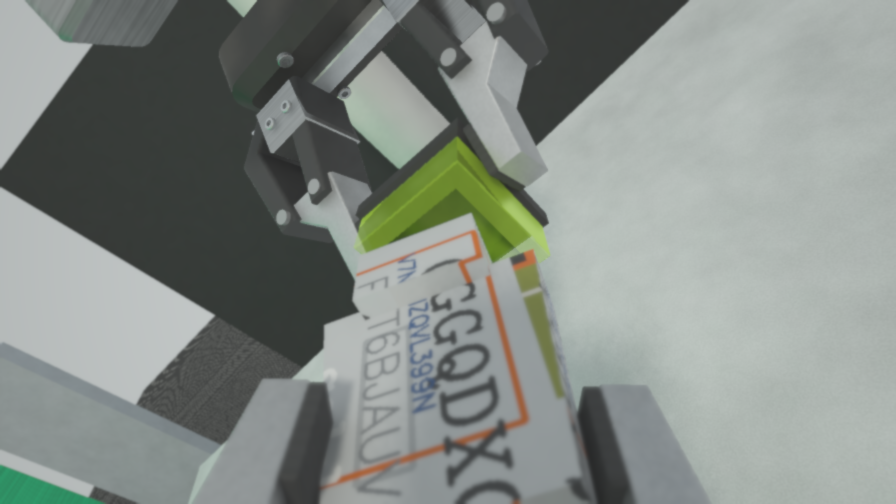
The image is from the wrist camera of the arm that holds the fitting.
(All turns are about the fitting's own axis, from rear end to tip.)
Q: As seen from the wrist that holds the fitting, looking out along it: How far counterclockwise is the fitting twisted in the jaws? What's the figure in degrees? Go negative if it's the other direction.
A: 22
